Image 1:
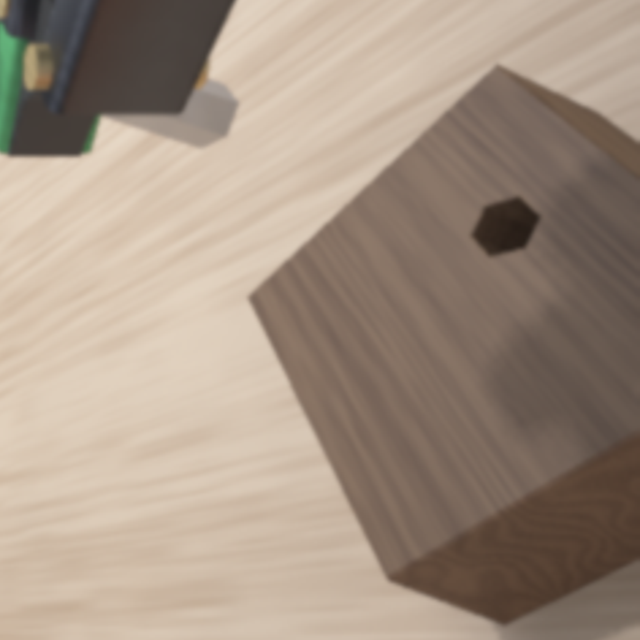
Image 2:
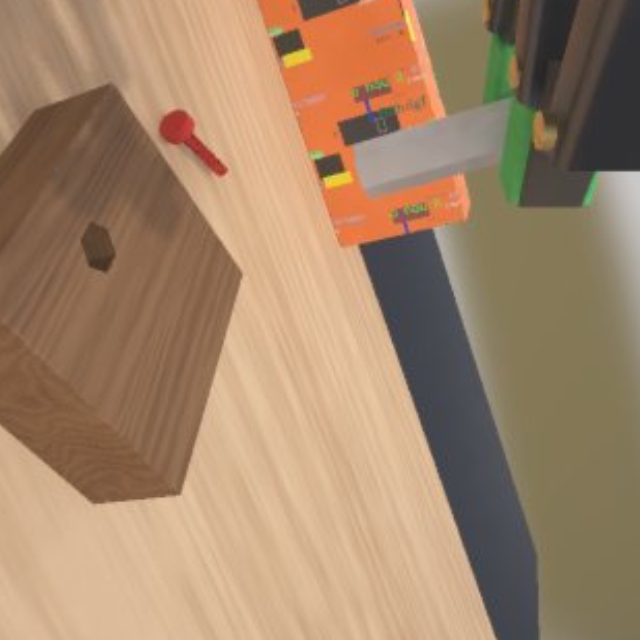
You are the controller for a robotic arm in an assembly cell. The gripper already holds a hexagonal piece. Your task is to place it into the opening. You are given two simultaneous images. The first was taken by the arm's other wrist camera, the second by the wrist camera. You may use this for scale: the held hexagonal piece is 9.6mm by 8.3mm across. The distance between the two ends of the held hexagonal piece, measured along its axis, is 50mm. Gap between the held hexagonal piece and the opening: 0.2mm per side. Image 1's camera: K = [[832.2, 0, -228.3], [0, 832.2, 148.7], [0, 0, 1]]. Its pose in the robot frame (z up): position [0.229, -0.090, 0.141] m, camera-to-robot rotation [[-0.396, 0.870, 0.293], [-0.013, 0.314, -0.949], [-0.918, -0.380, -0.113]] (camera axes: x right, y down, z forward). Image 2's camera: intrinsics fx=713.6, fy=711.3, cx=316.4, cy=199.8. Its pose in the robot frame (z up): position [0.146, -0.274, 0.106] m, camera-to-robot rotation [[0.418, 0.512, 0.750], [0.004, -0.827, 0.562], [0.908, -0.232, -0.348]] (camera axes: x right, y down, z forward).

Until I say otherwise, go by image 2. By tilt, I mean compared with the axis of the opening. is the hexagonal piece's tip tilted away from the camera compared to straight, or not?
no
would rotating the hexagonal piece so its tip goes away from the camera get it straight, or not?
yes
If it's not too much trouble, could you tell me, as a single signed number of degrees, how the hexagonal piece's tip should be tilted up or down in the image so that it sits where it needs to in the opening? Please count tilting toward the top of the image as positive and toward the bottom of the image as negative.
+2°
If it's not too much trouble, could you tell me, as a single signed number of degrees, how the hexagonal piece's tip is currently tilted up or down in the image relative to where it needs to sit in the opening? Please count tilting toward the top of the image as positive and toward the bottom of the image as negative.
-2°
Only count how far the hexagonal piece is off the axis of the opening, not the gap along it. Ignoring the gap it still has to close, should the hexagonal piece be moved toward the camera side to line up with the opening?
Yes
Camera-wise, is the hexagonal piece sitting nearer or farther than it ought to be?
farther
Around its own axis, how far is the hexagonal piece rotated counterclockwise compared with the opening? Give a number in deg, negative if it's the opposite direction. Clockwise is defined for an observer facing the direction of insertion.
-1
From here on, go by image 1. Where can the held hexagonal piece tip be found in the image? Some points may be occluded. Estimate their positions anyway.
(213, 116)
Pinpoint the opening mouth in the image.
(504, 226)
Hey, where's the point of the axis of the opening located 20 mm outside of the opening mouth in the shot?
(393, 176)
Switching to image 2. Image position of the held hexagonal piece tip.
(361, 172)
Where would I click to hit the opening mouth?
(99, 247)
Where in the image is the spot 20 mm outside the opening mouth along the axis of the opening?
(190, 223)
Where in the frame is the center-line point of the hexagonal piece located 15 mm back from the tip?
(450, 146)
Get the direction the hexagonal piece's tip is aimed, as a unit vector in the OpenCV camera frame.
[-0.94, 0.27, 0.23]
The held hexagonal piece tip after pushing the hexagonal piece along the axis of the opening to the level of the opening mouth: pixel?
(111, 238)
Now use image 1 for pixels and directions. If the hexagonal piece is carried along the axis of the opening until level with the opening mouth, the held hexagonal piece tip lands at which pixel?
(511, 250)
